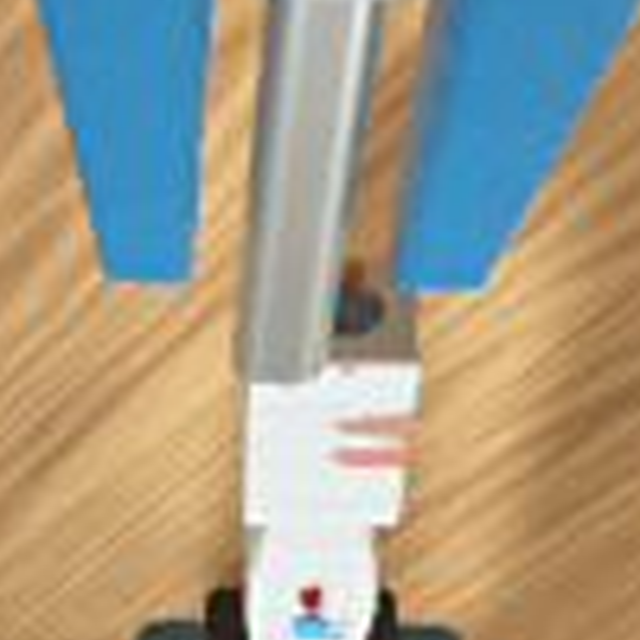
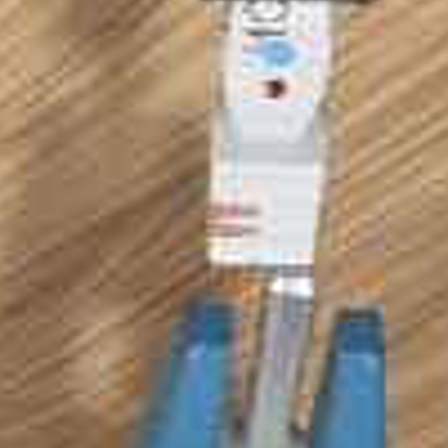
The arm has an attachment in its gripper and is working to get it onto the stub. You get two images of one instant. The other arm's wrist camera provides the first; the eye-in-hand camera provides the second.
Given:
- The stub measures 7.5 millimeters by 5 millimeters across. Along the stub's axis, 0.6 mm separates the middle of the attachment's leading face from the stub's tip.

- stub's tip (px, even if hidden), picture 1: (276, 367)
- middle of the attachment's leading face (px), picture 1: (333, 310)
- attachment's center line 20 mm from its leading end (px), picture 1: (320, 460)
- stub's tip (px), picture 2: (295, 272)
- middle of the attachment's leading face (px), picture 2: (259, 230)
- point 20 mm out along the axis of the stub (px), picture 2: (313, 174)
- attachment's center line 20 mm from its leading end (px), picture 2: (267, 136)
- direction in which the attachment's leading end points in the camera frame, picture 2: [0.00, 0.56, 0.83]
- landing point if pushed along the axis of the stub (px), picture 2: (259, 232)
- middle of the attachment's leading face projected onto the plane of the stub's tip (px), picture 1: (334, 305)

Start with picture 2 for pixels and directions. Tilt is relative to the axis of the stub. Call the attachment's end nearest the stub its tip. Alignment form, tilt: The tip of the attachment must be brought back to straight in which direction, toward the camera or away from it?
The tip must be brought back 3.3° toward the camera.

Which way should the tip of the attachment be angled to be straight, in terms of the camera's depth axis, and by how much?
Toward the camera, 3.3°

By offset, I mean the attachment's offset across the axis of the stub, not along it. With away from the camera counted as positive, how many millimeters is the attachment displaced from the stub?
5.3 mm

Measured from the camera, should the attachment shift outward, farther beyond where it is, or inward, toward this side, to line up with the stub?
Inward

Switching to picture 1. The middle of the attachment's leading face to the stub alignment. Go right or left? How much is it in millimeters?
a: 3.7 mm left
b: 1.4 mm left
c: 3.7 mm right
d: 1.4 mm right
a

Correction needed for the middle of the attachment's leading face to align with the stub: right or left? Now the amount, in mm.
3.7 mm left
